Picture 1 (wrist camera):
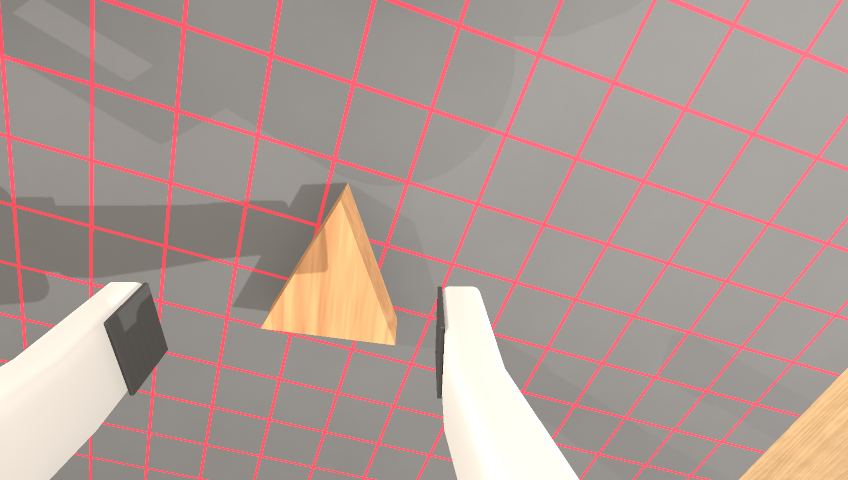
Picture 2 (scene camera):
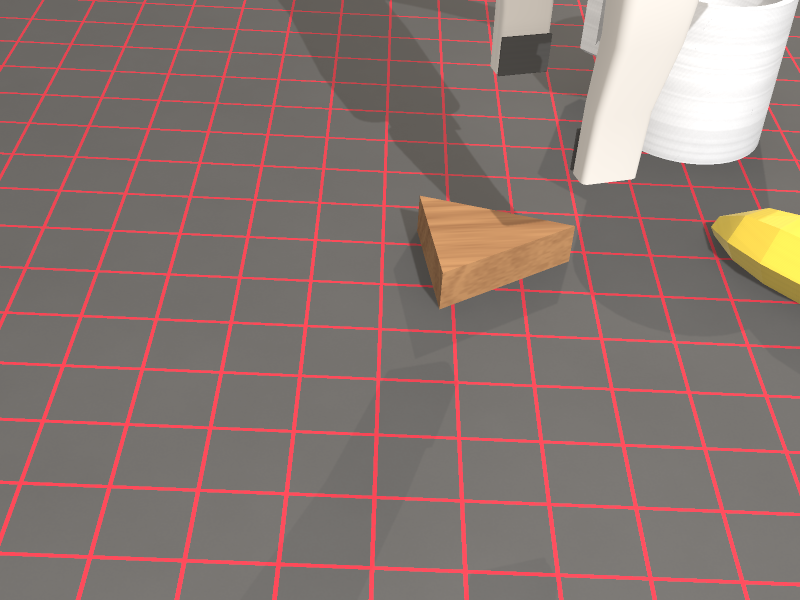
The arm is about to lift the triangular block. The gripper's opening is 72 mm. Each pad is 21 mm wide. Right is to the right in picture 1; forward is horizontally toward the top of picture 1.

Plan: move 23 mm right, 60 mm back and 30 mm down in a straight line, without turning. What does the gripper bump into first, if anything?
Nothing
